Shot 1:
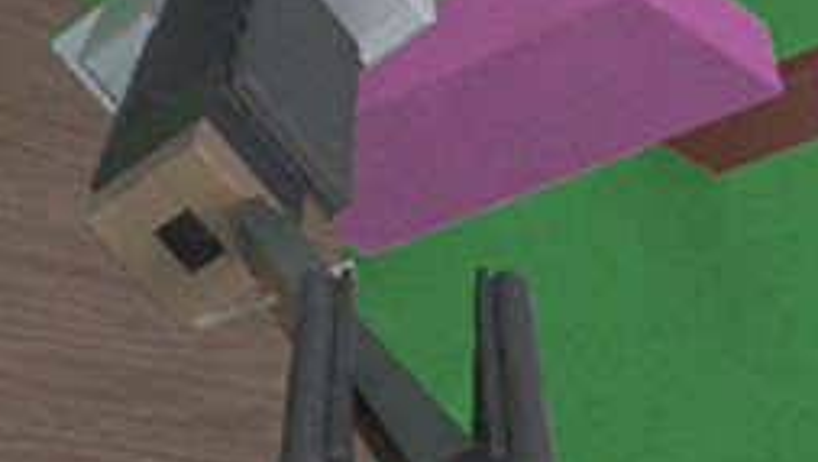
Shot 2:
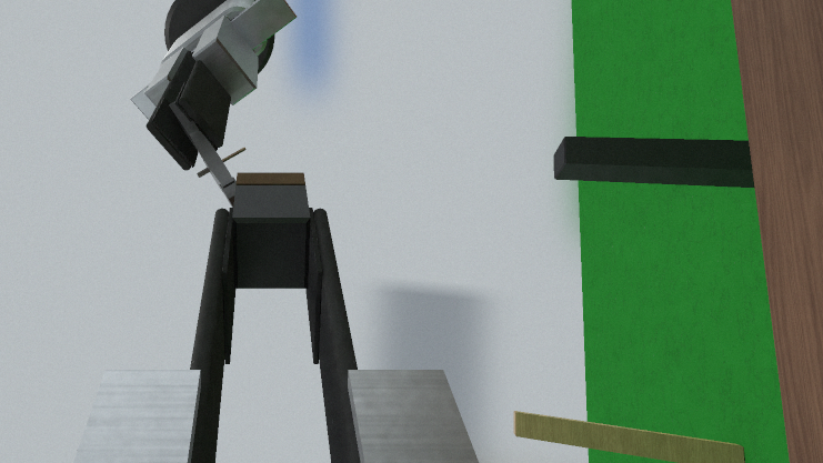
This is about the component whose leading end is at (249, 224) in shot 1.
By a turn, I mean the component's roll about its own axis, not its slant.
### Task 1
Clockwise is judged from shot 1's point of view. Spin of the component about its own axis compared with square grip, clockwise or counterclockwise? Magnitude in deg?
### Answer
counterclockwise, 15°
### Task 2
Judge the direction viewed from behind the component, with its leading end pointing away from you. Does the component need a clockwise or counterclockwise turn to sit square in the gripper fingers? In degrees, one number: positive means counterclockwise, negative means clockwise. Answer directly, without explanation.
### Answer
-15
